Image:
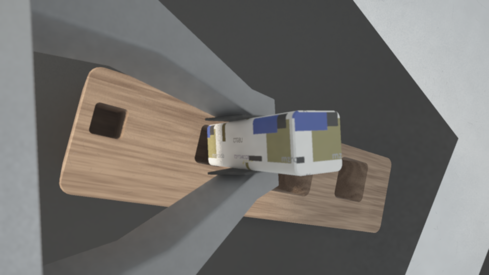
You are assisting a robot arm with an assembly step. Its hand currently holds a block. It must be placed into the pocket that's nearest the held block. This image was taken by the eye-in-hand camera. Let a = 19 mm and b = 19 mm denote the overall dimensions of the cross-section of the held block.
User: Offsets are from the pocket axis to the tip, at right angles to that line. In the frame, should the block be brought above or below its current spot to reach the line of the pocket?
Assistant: Below

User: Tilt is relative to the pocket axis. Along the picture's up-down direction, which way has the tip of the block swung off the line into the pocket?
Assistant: Downward

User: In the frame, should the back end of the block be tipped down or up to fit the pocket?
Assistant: down

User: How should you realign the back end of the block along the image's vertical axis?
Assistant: Tilt it down

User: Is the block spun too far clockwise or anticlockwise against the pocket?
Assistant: anticlockwise

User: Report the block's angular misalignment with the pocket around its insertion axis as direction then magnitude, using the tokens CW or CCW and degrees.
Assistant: CCW 16
